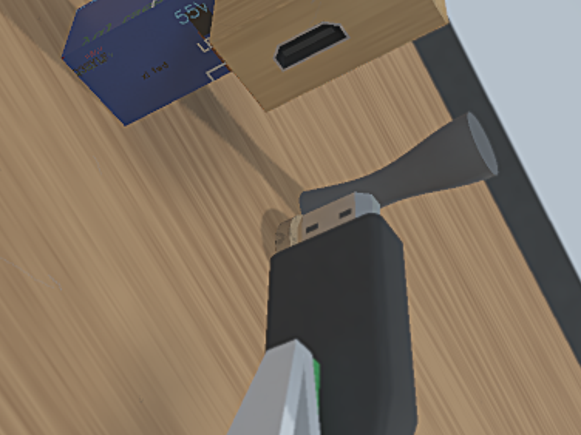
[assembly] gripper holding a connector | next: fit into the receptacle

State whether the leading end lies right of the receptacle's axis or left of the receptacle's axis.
right

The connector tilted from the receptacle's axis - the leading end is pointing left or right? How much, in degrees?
0°

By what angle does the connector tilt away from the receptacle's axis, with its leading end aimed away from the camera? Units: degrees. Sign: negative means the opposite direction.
0

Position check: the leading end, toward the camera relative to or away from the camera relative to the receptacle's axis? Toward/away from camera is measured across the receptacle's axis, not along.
away
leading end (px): (335, 211)
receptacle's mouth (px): (308, 44)
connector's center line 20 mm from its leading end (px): (336, 303)
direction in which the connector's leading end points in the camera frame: [-0.02, -0.67, 0.74]
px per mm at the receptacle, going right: 5.2
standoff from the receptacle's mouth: 43.9 mm
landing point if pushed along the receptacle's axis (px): (333, 58)
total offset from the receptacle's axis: 5.8 mm
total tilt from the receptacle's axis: 0°
